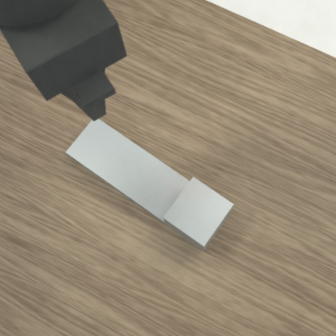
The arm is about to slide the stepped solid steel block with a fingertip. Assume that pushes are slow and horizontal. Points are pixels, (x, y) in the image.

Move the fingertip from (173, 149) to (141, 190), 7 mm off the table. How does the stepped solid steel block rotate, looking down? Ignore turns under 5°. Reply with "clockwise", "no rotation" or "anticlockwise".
anticlockwise
